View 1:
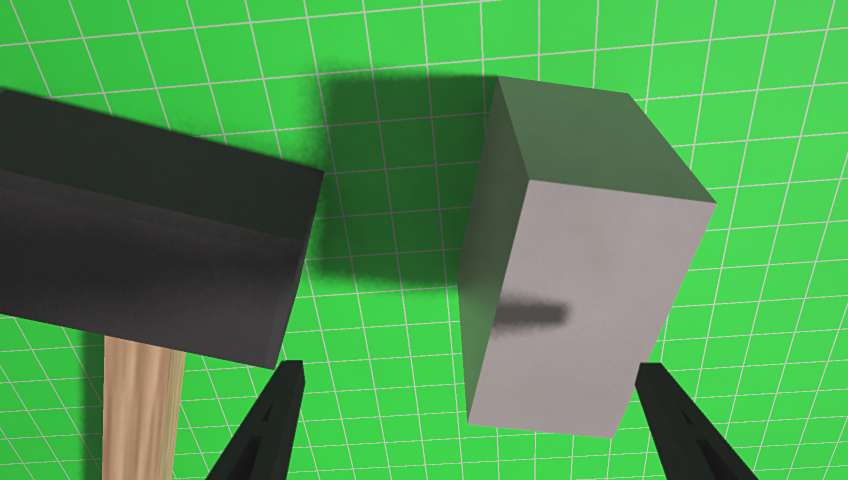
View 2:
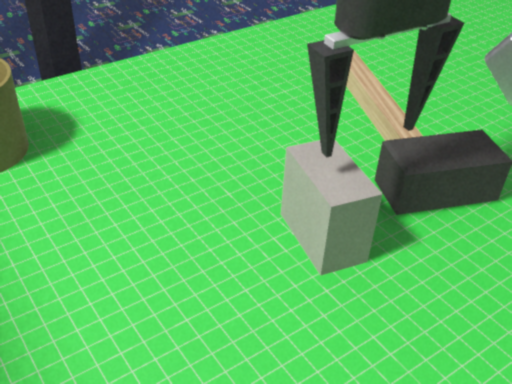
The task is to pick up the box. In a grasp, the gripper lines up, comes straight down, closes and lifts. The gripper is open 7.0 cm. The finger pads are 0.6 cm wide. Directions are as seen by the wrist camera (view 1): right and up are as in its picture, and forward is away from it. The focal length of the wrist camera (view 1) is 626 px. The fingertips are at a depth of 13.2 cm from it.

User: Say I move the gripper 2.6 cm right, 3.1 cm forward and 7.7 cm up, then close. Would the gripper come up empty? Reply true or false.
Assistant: true

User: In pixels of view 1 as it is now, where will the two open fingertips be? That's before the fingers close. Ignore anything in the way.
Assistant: (427, 50) and (696, 52)

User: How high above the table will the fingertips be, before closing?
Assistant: 2.0 cm

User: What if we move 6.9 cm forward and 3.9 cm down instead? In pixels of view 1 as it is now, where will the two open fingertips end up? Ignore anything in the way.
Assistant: (345, 448) and (563, 449)

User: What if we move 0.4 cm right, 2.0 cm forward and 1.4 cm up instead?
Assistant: (337, 294) and (626, 296)

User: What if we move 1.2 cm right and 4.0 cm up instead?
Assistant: (359, 180) and (692, 182)

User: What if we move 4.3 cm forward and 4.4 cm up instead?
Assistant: (333, 182) and (584, 183)
